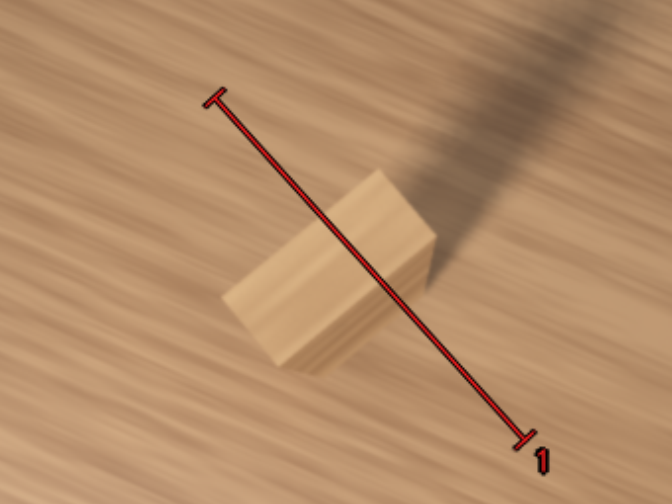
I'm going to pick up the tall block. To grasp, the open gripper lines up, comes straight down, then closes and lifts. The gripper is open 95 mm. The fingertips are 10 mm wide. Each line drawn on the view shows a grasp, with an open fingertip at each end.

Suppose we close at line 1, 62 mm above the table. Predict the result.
It's held firmly, and lifts cleanly.
